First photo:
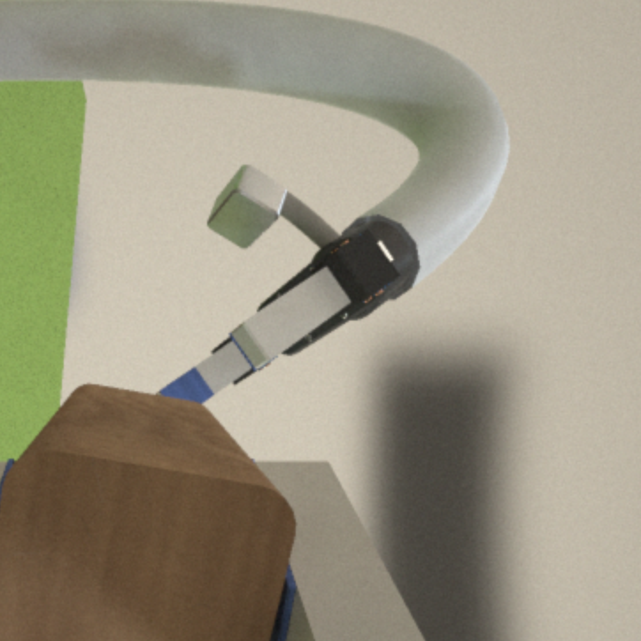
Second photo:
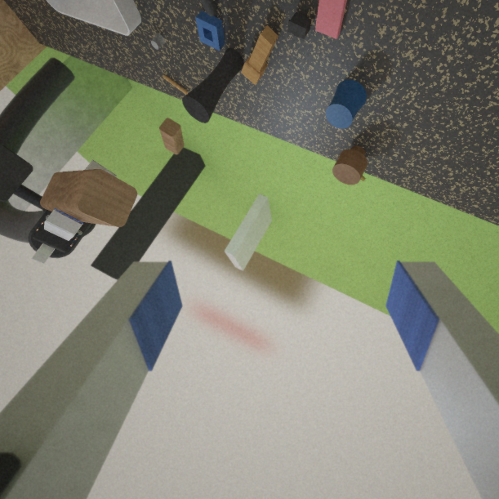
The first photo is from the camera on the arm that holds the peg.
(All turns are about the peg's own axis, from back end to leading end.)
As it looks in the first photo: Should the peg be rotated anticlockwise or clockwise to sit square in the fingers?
Anticlockwise
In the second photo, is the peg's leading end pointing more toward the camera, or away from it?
Toward
